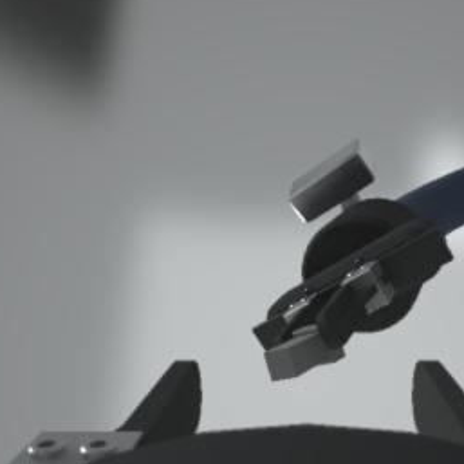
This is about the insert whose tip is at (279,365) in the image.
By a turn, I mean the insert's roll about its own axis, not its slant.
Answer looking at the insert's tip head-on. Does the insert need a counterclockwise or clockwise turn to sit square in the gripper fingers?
Counterclockwise
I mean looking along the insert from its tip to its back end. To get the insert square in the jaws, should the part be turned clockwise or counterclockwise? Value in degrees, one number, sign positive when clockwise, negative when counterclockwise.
-12.5
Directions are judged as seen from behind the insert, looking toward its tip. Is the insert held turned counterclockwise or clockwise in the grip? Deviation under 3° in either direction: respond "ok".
Counterclockwise
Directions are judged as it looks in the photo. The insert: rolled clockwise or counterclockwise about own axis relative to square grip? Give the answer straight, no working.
Clockwise
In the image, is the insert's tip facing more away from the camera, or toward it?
Toward
